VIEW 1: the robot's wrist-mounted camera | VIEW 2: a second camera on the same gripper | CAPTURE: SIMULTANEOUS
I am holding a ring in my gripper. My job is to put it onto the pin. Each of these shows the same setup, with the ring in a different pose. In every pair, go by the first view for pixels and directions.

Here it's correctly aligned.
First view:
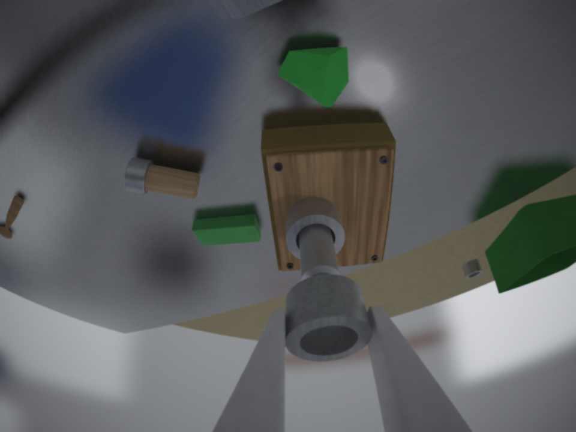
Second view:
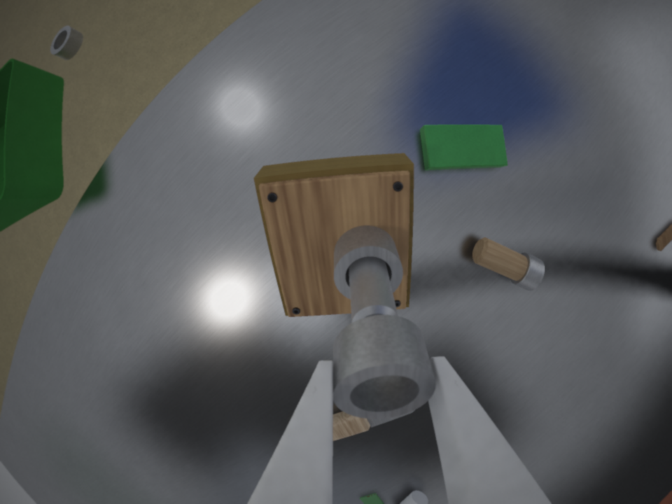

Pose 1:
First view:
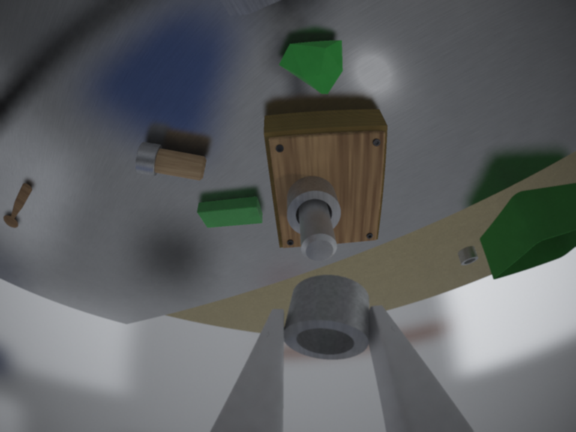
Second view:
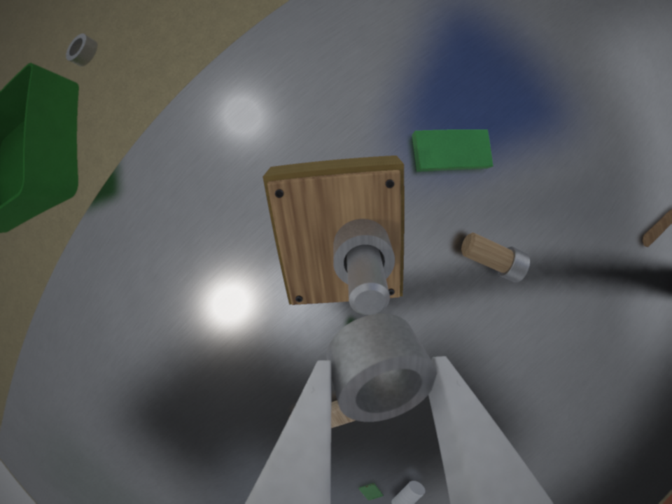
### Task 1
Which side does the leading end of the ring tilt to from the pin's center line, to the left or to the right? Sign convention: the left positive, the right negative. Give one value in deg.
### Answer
-12
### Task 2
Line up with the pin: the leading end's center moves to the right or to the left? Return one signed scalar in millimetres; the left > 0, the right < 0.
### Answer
2
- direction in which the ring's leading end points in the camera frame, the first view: [0.20, -0.58, 0.79]
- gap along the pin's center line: 27 mm

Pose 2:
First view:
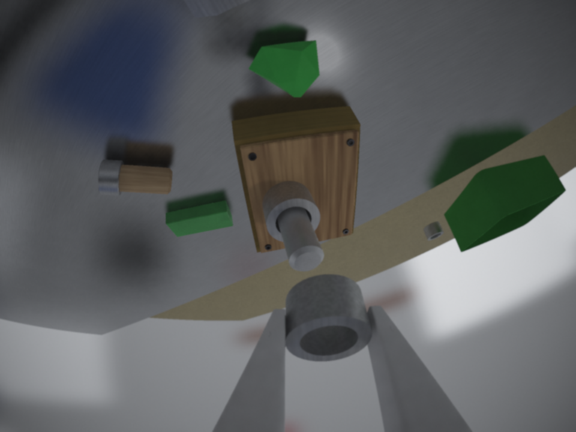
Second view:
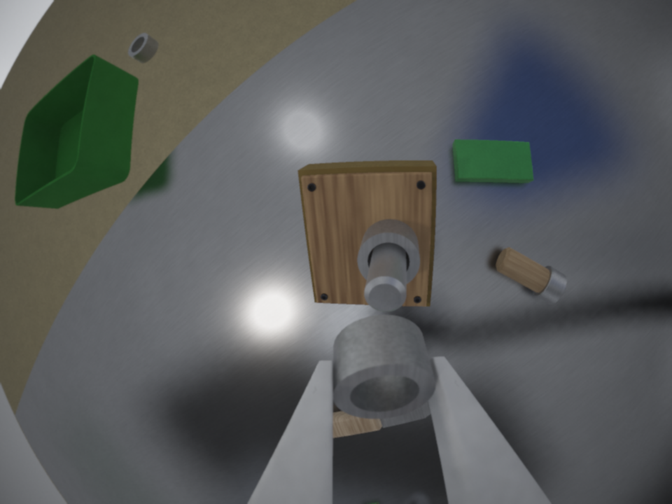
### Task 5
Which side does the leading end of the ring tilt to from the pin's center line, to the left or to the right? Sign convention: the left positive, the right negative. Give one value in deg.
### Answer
-9
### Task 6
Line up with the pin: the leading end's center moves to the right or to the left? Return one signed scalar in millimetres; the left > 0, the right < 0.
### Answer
1
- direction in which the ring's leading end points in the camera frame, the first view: [0.00, -0.52, 0.85]
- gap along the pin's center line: 24 mm

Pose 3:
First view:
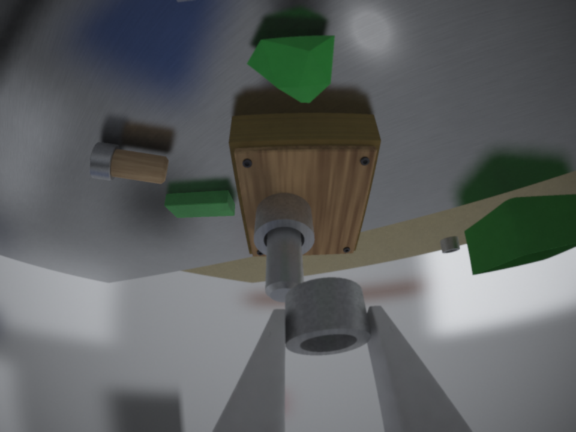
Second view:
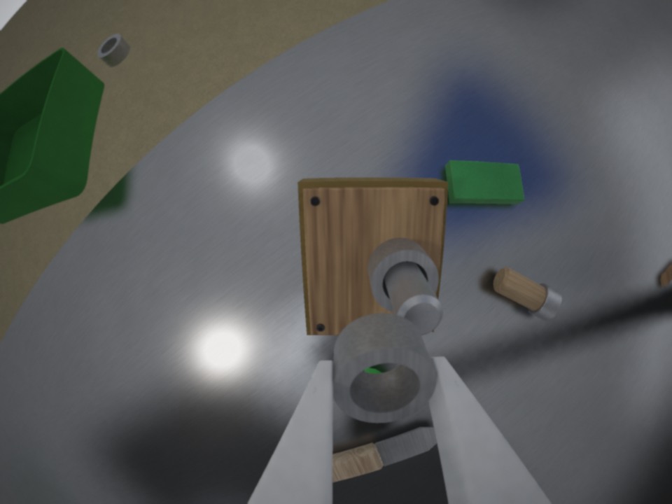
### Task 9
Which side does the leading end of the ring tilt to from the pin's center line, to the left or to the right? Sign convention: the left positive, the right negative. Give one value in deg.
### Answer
0
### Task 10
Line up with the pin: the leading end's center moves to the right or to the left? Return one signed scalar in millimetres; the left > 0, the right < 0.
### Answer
15
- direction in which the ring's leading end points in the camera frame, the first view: [-0.02, -0.70, 0.72]
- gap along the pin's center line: 6 mm

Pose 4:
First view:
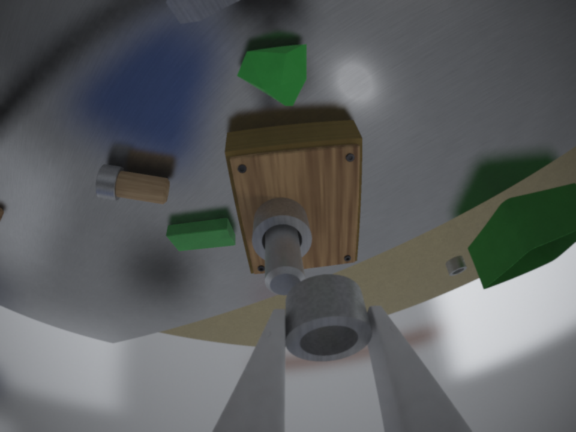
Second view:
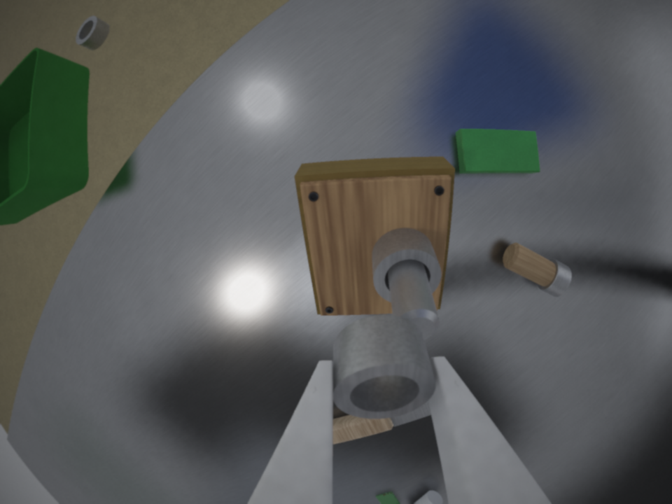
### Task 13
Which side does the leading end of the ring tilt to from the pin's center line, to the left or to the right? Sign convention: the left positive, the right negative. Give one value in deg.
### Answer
-4
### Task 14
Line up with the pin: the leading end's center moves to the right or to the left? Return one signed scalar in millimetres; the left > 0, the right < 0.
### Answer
14
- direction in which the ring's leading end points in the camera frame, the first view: [0.00, -0.52, 0.85]
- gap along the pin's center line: 9 mm
